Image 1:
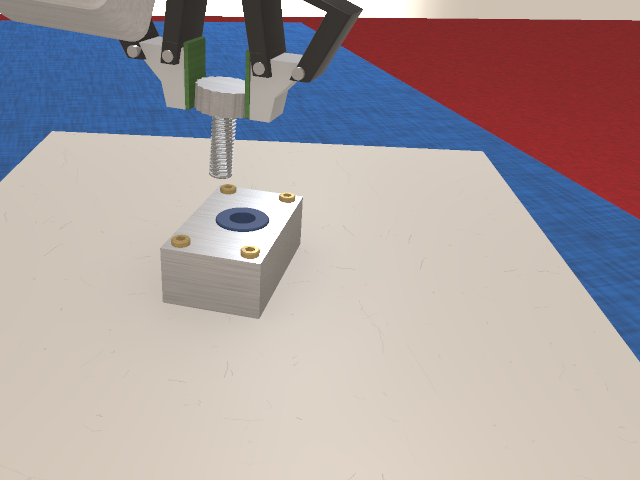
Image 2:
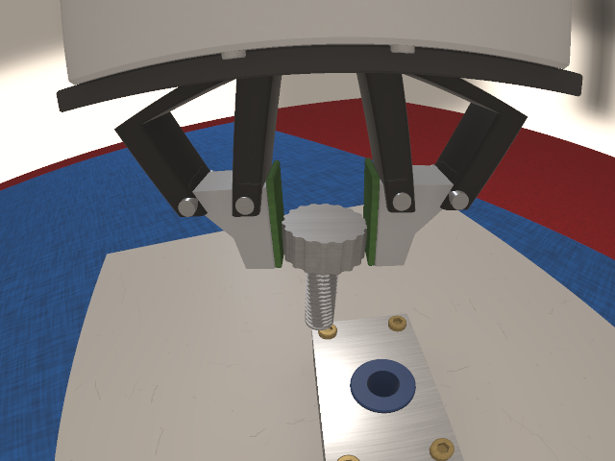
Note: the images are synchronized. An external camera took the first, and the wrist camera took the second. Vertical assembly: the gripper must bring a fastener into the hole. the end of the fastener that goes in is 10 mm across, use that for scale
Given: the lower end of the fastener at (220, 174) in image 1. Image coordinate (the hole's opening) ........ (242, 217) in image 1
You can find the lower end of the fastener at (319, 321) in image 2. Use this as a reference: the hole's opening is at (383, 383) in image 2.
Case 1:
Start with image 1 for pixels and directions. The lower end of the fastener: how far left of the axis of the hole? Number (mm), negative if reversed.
8.9
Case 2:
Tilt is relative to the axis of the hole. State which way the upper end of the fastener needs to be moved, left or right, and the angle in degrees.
Left, 4 degrees
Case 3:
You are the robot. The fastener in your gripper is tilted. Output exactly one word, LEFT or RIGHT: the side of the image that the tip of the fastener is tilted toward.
LEFT
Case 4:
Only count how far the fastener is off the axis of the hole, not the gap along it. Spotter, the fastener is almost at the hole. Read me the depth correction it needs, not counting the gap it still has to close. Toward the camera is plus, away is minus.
+28.6 mm
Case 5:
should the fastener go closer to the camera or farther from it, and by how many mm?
closer to the camera, 28.6 mm
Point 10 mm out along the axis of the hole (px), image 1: (242, 194)
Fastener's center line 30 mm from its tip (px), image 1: (225, 105)
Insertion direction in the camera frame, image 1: [-0.06, 0.89, 0.45]
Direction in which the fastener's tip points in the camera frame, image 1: [-0.13, 0.88, 0.46]
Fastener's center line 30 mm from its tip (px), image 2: (323, 246)
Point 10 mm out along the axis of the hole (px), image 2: (387, 364)
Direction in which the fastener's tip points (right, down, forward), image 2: [-0.02, 0.88, 0.48]
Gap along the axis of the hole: 6.5 mm
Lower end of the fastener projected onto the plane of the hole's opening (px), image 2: (319, 334)
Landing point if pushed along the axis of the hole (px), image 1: (220, 189)
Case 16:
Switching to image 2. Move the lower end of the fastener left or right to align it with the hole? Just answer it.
Right
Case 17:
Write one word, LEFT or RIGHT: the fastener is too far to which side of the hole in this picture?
LEFT
